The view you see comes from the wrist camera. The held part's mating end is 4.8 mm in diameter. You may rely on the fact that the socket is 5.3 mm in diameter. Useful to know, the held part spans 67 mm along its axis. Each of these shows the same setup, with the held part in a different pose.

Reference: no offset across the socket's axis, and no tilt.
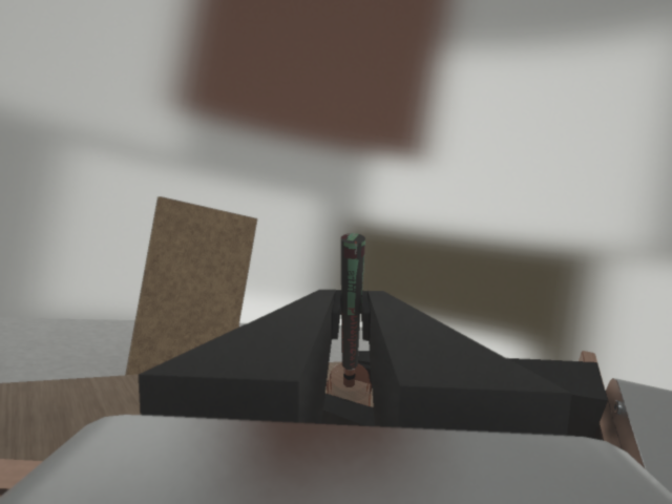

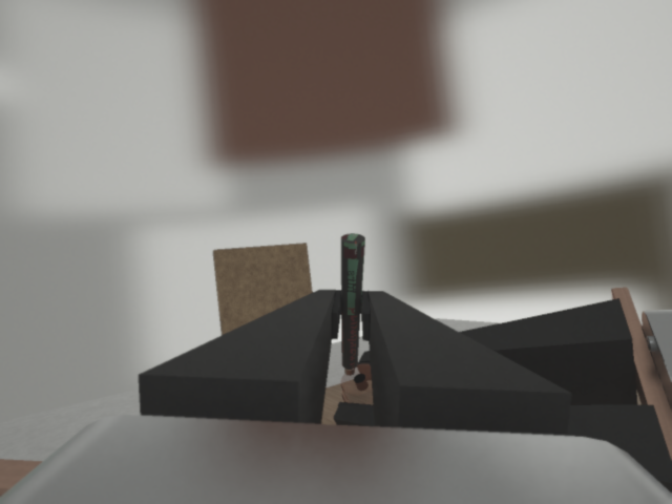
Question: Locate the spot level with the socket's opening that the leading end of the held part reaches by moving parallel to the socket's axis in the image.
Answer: (350,374)
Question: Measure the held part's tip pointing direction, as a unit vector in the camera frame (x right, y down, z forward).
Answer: [0.00, 0.89, 0.46]

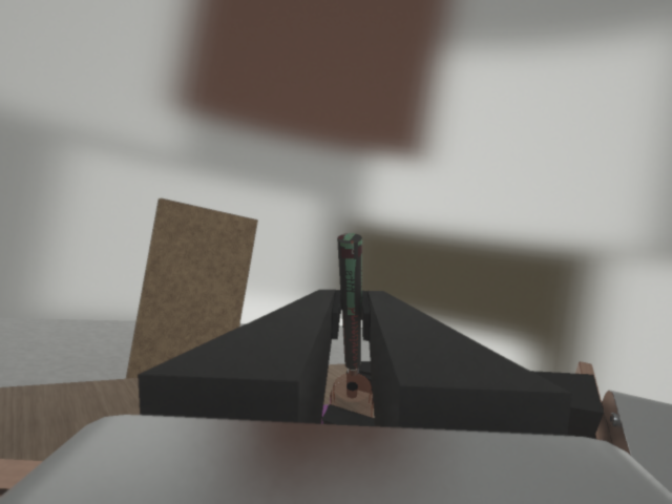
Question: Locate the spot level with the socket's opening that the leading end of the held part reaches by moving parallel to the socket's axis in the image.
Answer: (352,388)
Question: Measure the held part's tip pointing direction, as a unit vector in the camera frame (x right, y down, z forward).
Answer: [0.04, 0.89, 0.45]

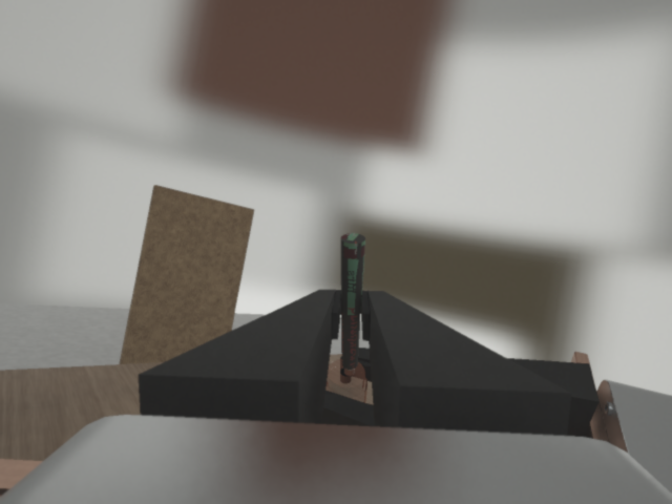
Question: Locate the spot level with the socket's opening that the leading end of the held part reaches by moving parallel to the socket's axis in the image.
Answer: (349,375)
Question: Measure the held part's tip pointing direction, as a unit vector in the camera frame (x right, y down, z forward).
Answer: [0.00, 0.89, 0.46]

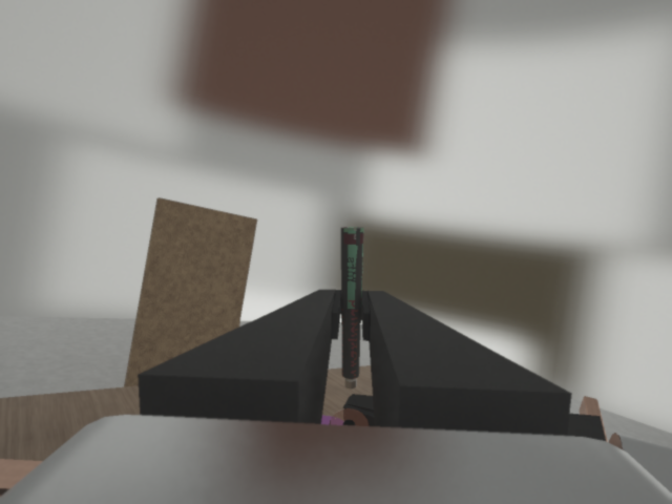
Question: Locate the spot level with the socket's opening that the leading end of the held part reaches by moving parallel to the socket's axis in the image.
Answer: (349,424)
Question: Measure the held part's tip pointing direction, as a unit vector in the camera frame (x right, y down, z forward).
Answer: [-0.01, 0.99, 0.12]

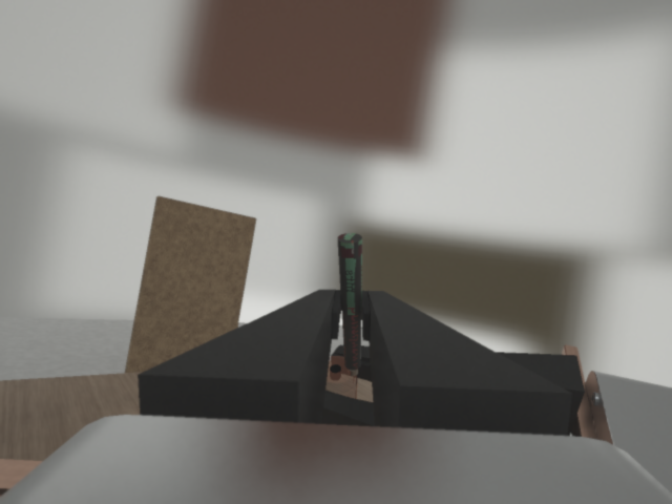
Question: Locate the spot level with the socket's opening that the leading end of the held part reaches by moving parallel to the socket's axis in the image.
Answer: (352,375)
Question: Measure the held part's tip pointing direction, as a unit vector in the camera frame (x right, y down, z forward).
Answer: [0.04, 0.90, 0.44]

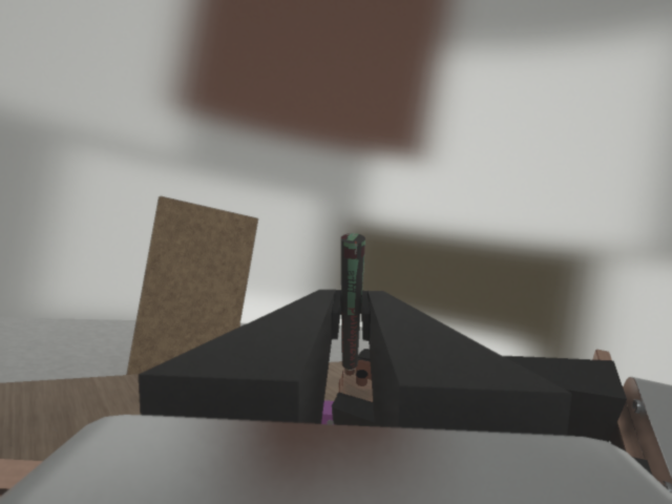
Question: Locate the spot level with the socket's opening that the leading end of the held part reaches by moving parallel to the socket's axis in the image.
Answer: (349,372)
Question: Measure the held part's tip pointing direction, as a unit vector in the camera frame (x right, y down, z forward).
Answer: [0.00, 0.89, 0.46]

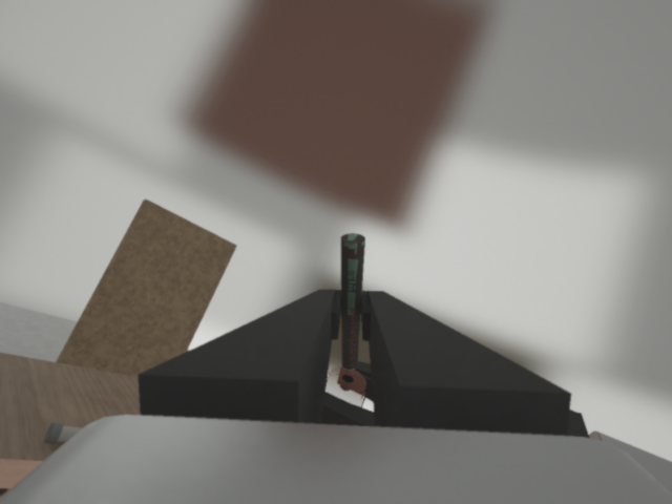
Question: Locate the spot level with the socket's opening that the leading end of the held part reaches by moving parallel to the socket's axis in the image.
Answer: (346,379)
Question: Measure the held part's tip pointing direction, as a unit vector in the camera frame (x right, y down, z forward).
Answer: [0.00, 0.89, 0.46]
